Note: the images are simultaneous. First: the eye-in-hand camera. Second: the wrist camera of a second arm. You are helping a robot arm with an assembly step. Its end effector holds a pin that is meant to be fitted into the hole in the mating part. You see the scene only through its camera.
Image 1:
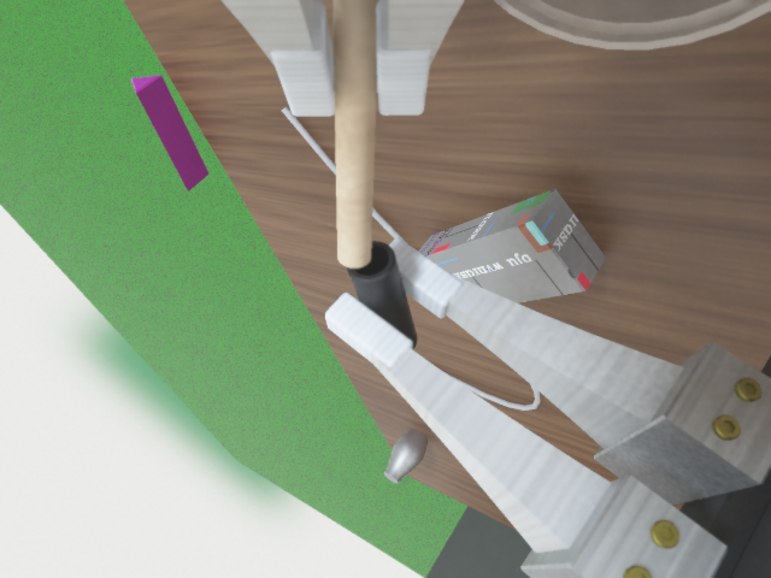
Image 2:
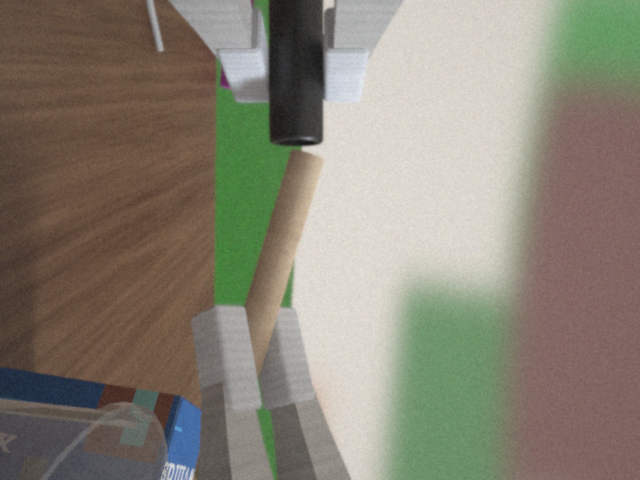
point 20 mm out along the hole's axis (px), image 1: [347, 190]
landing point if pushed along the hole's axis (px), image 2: [307, 144]
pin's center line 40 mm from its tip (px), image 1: [355, 51]
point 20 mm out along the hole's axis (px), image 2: [296, 252]
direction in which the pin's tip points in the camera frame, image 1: [-0.04, 0.71, 0.70]
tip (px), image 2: [307, 155]
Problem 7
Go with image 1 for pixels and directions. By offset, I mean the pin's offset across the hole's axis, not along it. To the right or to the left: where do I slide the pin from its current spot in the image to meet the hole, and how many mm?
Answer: To the right, 2.8 mm
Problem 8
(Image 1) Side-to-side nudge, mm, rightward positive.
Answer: 2.8 mm
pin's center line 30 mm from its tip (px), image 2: [261, 308]
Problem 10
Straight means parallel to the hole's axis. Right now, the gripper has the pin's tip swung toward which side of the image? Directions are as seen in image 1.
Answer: Left
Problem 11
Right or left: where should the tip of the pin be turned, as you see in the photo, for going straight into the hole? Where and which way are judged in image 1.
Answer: right
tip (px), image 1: [354, 256]
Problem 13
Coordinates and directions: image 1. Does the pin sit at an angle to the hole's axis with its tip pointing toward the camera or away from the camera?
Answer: toward
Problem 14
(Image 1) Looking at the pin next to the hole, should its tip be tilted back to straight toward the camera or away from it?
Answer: Its tip should be tilted back away from the camera.
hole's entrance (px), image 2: [296, 143]
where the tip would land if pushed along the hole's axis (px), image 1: [356, 262]
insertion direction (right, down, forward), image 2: [0.00, -1.00, -0.05]
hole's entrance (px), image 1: [370, 259]
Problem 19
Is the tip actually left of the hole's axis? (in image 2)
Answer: no
